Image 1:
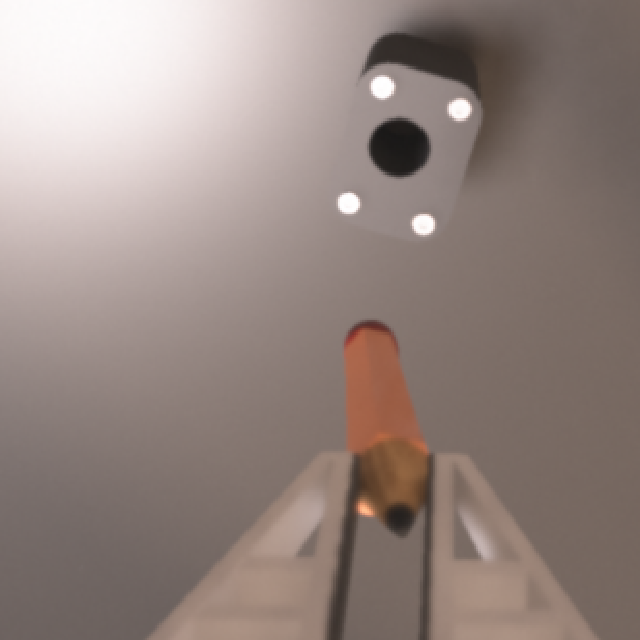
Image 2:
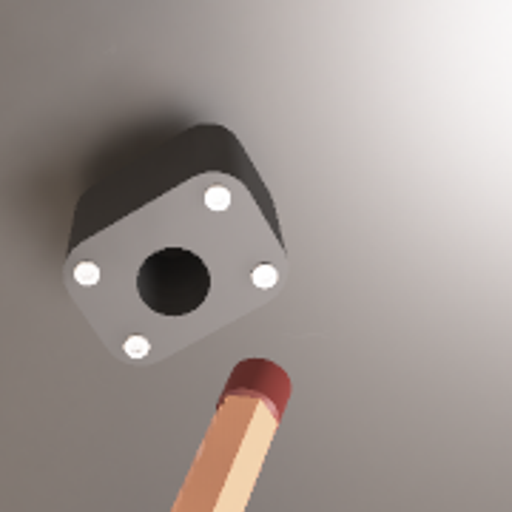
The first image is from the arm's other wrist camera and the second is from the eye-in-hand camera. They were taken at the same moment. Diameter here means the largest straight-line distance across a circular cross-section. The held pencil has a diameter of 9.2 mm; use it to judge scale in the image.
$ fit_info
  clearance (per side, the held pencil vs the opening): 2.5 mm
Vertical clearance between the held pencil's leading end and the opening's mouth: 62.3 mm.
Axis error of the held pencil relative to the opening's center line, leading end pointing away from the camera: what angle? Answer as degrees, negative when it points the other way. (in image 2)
-9
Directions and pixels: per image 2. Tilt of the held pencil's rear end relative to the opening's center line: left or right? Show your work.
Leading end at (262, 380)
20 mm back along its center line: (225, 466)
If it were straight, that would be at (272, 448)
The difference has a component of 47.8 px left
At about 7.56 px/mm, that's 47.8 / 7.56 = 6.3 mm
Its rear end leans asin(6.3 / 20) = 18° that way, so its leading end points right
So: left
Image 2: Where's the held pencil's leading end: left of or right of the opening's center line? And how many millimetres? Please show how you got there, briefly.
Leading end at (262, 380), opening at (173, 282)
Gap along the axis ≈ 62.3 mm
Pushed straight in, it lands at (239, 231)
Its miss has a component of 70.1 px right
Scale that way ≈ 5.26 px/mm
Offset = 70.1 / 5.26 = 13.3 mm
So: 13.3 mm right
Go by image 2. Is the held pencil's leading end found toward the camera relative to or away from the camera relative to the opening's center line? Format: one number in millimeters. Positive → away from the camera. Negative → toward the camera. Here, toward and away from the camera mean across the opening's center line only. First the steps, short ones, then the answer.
Image 2: leading end at (262, 380), opening at (173, 282)
Image 1: leading end at (370, 345), opening at (399, 147)
Let g be the gap along the axis, d the offset away from image 2's camera, and s the offset to the right in image 2
s ≈ 13.3 mm
In image 2 it looks 14.3 mm out along the axis: 0.38 g + 0.92 d - 0.07 s = 14.3
In image 1 it looks 34.9 mm out along the axis: 0.32 g - 0.52 d + 0.79 s = 34.9
Solving: g = 61.7 mm, d = -8.9 mm
So: -8.9
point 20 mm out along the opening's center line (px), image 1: (394, 177)
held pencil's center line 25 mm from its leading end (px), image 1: (374, 372)
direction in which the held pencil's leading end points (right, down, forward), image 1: [-0.09, 0.03, 1.00]
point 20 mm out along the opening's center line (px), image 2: (174, 325)
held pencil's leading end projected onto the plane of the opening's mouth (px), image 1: (390, 213)
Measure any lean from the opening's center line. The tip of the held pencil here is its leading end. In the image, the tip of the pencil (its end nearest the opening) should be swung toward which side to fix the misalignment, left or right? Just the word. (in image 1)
right
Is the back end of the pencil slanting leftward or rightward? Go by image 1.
It slants rightward.
